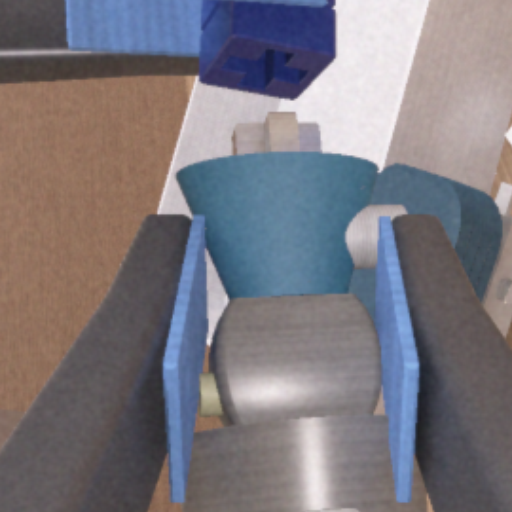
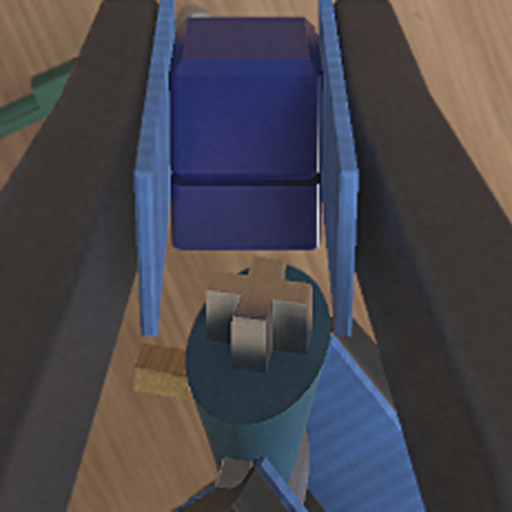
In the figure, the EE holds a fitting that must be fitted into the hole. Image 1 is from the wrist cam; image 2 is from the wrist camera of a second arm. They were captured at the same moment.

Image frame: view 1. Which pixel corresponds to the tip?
(275, 127)
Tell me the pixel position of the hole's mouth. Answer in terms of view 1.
(266, 70)
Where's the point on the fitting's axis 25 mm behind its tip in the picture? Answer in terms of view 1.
(287, 283)
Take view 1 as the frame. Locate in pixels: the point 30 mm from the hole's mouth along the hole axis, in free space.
(263, 246)
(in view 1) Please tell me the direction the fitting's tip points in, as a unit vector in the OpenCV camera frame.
[-0.09, -0.92, 0.38]
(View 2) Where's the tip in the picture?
(259, 287)
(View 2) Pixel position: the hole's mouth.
(246, 214)
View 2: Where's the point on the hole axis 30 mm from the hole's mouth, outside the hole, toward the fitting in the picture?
(246, 420)
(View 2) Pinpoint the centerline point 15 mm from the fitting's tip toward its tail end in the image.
(259, 381)
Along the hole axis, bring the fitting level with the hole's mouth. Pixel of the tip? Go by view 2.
(259, 211)
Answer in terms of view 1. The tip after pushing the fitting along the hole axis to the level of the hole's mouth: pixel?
(275, 66)
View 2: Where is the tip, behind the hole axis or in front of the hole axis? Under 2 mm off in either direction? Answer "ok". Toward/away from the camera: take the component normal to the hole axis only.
ok
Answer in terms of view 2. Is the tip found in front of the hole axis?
no
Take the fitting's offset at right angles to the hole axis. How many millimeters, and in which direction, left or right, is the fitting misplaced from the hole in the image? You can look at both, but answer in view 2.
1.8 mm, right
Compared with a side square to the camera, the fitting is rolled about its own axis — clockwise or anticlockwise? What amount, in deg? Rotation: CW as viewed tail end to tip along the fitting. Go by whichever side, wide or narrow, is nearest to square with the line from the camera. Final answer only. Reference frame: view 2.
11.5 degrees anticlockwise
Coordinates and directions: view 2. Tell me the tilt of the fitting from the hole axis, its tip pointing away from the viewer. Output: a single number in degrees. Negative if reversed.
-5.1
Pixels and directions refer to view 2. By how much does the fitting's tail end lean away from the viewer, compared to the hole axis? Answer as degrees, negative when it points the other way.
5.1
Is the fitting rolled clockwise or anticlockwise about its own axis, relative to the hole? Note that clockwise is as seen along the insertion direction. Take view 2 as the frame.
anticlockwise
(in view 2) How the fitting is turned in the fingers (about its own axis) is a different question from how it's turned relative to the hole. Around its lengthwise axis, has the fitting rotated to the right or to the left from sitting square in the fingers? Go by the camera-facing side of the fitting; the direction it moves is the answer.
right
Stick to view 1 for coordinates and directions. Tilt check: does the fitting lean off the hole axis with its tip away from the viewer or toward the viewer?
toward
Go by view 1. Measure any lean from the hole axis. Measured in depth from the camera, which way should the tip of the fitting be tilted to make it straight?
Away from the camera
